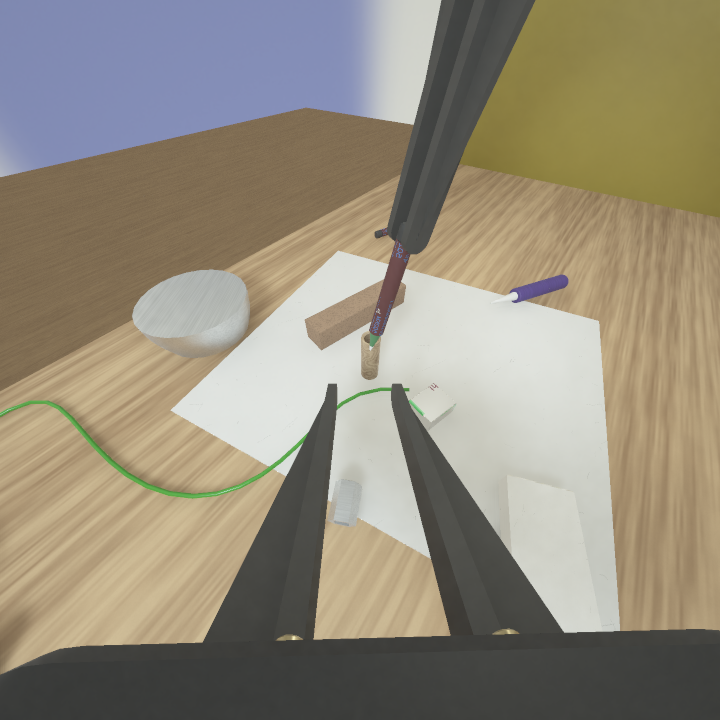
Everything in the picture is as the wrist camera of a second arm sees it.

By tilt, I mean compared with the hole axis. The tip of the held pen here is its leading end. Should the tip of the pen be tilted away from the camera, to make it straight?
Yes
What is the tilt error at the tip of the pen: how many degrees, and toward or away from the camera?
8° toward the camera
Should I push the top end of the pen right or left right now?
Left
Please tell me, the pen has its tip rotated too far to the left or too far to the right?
Too far to the left.
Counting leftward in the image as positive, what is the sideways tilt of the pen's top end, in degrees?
-12°
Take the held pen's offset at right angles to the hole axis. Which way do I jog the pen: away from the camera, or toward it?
away
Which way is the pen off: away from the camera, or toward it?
toward
